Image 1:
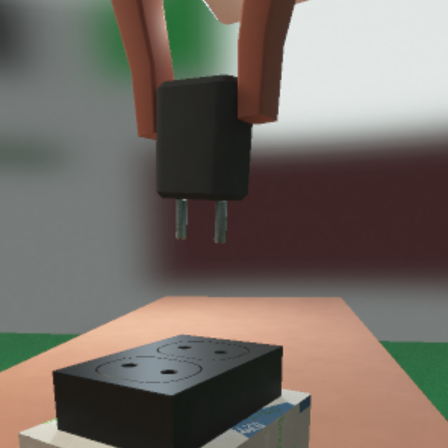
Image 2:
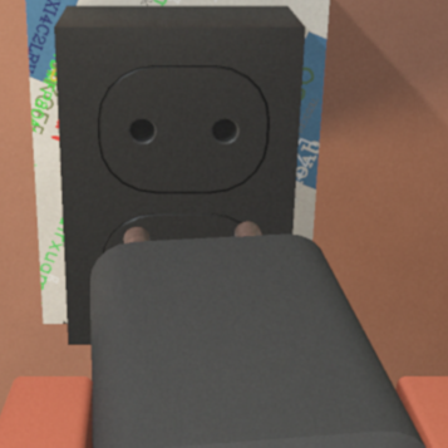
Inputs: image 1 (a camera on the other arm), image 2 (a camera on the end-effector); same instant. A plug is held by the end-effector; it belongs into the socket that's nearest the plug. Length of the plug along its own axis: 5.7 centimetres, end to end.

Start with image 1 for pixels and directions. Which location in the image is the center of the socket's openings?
(202, 349)

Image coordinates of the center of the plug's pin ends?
(199, 240)

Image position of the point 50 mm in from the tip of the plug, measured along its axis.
(204, 103)

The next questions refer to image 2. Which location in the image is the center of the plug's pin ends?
(191, 233)

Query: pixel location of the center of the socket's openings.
(183, 131)

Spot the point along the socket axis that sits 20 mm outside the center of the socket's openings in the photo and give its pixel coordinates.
(186, 166)

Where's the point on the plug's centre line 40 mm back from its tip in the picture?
(236, 412)

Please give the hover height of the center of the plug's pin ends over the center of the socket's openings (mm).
46 mm

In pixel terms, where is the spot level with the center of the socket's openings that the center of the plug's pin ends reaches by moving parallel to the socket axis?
(183, 135)

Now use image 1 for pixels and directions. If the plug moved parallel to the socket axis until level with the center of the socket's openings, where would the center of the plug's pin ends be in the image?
(201, 350)

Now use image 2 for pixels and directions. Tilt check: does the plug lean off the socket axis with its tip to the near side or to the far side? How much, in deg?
near side, 3.9 degrees

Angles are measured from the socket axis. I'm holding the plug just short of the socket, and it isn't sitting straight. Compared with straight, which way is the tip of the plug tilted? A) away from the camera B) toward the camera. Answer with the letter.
B

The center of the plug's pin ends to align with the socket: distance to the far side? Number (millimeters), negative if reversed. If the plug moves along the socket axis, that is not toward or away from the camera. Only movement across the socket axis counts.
-1

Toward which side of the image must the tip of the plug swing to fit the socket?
Right

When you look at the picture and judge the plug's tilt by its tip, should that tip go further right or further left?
The tip should go further right.

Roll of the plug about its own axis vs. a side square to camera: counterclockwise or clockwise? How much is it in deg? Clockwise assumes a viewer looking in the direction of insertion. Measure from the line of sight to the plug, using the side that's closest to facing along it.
clockwise, 13.2 degrees

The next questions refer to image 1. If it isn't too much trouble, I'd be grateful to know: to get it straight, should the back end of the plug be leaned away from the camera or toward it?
Away

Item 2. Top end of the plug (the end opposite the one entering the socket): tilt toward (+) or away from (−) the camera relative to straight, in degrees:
5.9°
